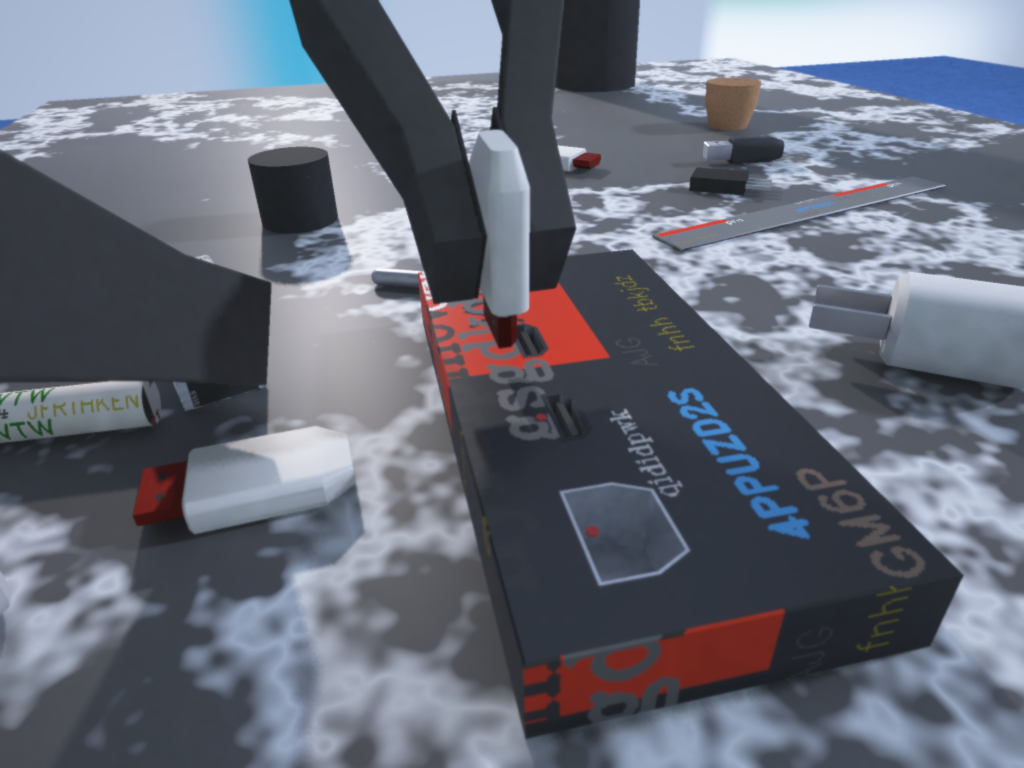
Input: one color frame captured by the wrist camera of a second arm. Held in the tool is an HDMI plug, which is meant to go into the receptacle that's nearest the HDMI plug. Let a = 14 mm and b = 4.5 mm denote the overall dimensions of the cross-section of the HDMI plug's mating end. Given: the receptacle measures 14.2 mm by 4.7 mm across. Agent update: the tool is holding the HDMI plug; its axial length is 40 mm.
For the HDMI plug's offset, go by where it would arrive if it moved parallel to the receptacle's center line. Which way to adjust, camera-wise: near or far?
Far.
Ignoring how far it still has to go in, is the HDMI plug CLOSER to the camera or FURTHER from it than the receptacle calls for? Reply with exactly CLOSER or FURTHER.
CLOSER
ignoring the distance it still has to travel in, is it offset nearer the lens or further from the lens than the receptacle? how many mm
nearer the lens, 8 mm
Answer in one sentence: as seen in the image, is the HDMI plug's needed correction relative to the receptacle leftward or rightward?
Its needed correction is rightward.
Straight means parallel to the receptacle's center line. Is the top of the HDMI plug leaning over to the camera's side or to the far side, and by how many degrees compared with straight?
To the camera's side, 3 degrees.
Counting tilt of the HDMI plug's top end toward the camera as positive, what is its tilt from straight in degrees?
3°
